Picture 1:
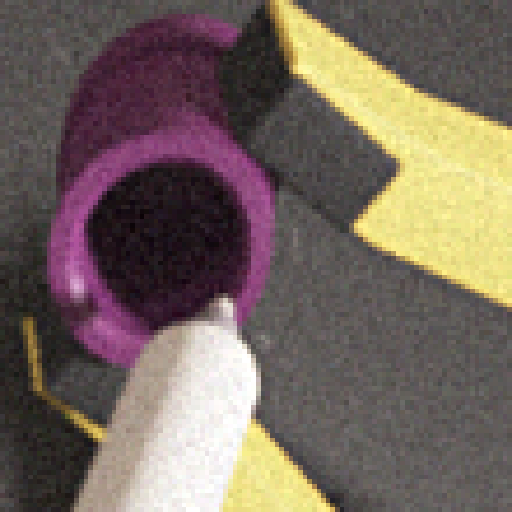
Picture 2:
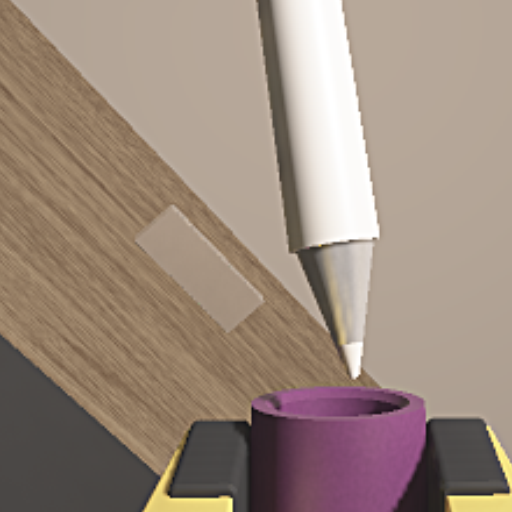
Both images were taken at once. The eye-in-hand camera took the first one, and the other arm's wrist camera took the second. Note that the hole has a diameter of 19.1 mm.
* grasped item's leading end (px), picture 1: (223, 304)
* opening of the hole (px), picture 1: (158, 257)
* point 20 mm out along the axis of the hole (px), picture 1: (150, 334)
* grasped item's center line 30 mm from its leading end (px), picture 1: (171, 444)
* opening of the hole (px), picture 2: (338, 401)
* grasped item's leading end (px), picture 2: (354, 377)
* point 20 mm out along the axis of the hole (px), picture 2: (336, 261)
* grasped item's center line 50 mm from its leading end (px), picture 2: (304, 42)
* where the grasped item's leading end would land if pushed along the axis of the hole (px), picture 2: (354, 412)
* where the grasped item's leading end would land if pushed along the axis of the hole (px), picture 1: (224, 287)
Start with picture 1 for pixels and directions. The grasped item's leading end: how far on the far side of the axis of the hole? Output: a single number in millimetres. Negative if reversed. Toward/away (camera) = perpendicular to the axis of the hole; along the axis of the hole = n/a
3.5
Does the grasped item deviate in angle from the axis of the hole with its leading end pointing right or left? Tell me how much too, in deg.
right, 9°
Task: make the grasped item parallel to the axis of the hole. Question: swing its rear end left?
no
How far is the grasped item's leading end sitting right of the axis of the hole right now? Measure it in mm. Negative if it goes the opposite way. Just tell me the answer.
7.8
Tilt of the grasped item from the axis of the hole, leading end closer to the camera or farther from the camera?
closer
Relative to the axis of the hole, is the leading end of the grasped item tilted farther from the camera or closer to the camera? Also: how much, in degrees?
closer, 3°
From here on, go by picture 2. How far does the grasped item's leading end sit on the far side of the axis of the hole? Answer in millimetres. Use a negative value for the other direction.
-8.2
